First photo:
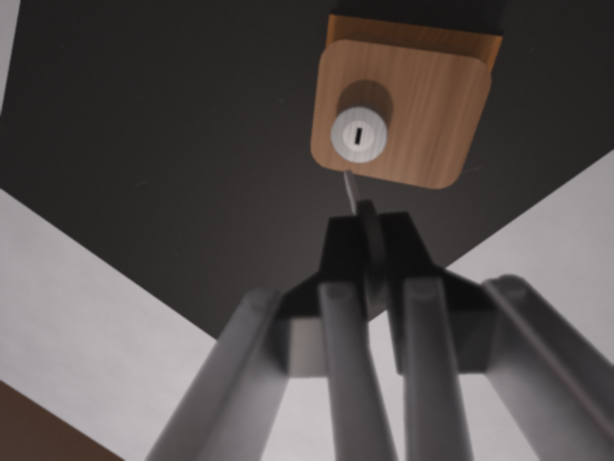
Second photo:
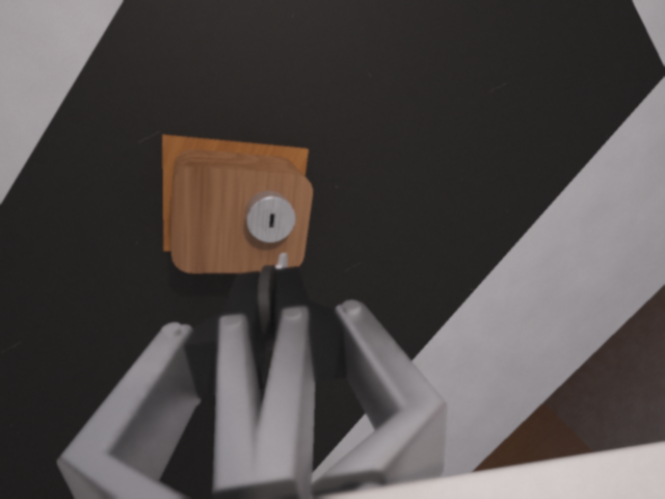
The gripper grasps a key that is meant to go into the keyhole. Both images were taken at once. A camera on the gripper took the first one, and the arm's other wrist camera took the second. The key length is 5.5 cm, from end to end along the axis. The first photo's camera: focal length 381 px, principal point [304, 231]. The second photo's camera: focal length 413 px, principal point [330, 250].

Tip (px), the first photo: [347, 175]
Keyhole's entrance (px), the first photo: [358, 136]
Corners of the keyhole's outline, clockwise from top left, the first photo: [357, 127], [362, 128], [359, 145], [354, 144]
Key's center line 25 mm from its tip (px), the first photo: [359, 215]
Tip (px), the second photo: [284, 255]
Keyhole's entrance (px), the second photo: [271, 220]
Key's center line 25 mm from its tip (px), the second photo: [277, 282]
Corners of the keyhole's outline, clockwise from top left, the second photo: [270, 213], [274, 213], [273, 227], [268, 227]
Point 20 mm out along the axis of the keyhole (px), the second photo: [279, 236]
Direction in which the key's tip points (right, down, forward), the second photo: [-0.01, -0.37, 0.93]
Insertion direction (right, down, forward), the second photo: [-0.30, -0.42, 0.86]
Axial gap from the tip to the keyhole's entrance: 41.2 mm
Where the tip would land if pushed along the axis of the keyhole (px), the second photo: [267, 219]
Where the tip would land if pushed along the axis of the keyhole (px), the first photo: [362, 137]
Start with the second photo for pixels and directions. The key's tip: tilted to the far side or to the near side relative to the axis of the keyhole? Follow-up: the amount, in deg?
Far side, 10°
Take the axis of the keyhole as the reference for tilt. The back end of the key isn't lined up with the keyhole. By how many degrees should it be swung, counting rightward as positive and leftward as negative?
+14°
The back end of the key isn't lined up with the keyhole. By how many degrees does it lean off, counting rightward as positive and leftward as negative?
-14°
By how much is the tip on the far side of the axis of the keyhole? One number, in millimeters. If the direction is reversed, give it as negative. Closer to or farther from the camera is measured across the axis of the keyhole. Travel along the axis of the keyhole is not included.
-1.2
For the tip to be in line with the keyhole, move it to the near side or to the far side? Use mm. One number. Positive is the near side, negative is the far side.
-1.2
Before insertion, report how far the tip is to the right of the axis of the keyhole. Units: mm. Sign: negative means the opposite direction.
-1.6
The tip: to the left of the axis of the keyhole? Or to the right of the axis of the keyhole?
Left
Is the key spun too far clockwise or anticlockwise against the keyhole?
anticlockwise
